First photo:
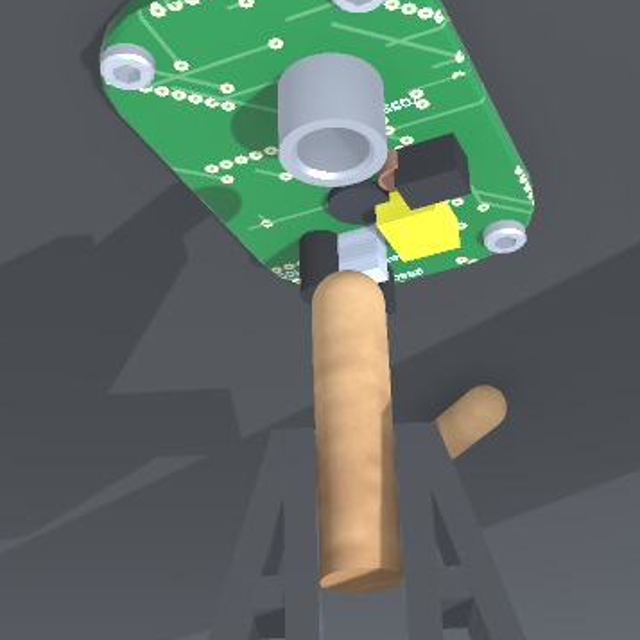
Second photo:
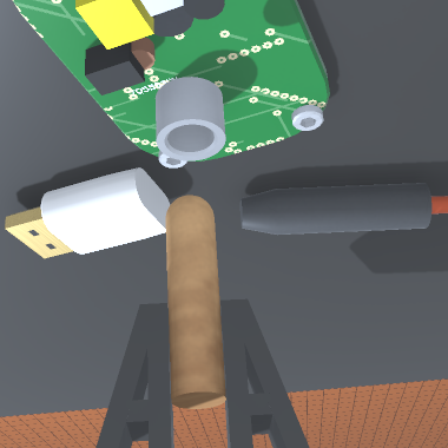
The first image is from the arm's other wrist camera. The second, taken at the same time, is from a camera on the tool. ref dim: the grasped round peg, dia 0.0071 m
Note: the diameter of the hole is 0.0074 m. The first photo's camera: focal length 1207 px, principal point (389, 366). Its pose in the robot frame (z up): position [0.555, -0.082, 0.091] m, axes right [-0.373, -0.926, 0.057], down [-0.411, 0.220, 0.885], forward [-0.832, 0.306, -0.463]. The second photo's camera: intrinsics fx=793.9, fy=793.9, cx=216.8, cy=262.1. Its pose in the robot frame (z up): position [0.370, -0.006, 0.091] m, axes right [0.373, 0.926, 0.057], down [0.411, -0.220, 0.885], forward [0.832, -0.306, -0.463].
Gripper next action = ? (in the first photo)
Move the grasped round peg 1 mm left and 3 mm toward the camera. Then guide it straight in.
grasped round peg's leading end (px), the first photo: (346, 275)
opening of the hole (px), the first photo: (333, 154)
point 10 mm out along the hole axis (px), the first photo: (337, 237)
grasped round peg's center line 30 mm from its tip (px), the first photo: (361, 572)
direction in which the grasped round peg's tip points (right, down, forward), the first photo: [-0.06, -0.88, 0.46]
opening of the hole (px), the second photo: (191, 140)
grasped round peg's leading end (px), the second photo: (189, 199)
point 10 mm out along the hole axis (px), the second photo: (193, 194)
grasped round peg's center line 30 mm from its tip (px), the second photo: (198, 395)
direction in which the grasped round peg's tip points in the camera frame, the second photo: [-0.06, -0.88, 0.46]
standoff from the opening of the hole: 13 mm
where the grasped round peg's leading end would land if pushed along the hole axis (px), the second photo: (185, 130)
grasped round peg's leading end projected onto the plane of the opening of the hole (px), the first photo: (341, 171)
